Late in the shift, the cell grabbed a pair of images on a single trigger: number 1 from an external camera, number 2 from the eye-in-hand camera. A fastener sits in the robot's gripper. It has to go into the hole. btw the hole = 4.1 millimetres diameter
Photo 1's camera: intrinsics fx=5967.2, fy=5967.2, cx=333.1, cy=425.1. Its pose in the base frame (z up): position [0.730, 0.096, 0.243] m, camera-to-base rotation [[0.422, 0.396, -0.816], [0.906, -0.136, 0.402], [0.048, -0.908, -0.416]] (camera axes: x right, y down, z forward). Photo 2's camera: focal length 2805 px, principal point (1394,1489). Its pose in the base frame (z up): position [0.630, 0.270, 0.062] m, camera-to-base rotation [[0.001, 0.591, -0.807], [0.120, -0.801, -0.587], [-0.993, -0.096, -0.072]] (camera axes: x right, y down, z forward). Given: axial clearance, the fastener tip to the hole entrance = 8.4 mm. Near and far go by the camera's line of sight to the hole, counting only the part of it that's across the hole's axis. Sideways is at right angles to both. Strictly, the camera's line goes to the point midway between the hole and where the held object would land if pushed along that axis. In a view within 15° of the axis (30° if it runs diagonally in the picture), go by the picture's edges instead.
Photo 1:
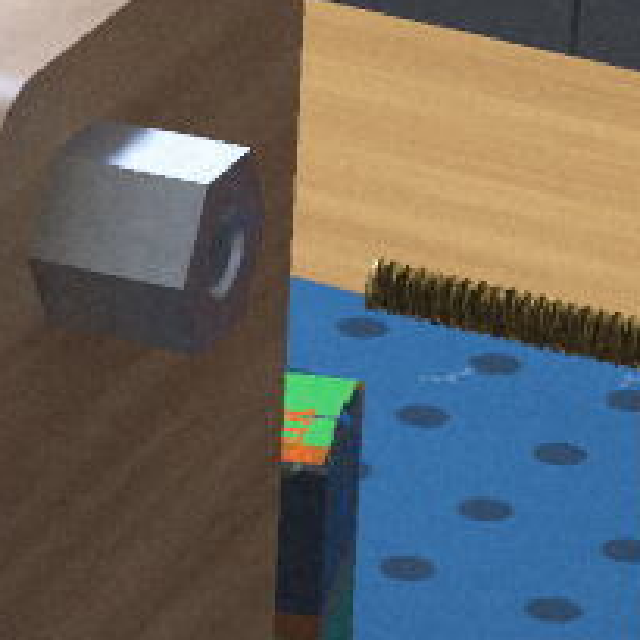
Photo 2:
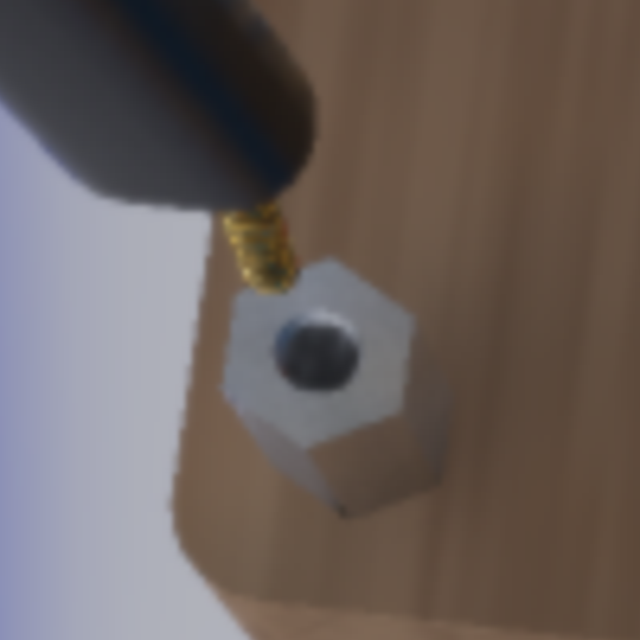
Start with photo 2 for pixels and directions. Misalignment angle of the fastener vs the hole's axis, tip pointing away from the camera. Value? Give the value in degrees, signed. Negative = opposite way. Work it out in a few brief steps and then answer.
If it were straight, the fastener would be seen about 33° from end-on
It's seen about 36° from end-on
Its rear end leans 36 - 33 = 3° farther from the camera, so its tip points closer to the camera
=> -3
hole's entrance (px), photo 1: (225,252)
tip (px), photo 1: (371,283)
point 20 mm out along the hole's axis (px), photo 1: (575,323)
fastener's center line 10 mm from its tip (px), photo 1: (552,324)
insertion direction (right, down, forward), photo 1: [-0.92, -0.20, 0.32]
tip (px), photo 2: (272,273)
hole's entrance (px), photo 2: (318,352)
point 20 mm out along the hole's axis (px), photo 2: (198,146)
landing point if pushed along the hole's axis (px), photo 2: (318,353)
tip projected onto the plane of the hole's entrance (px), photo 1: (225,253)
